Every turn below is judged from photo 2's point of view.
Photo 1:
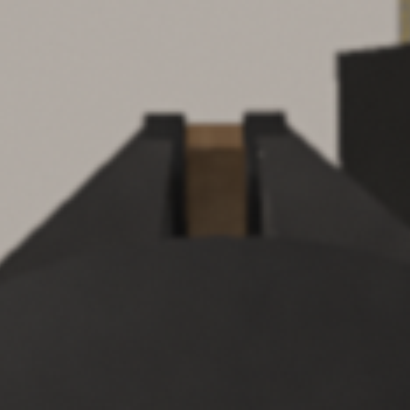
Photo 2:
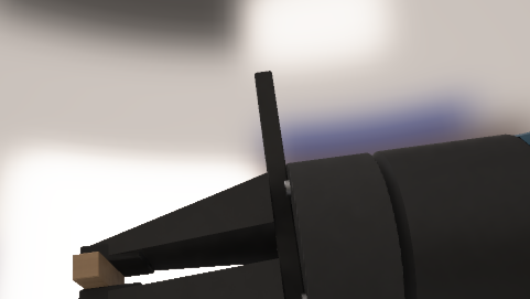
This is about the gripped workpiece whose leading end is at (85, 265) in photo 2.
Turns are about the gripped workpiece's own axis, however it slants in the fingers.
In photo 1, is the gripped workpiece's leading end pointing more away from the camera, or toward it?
away
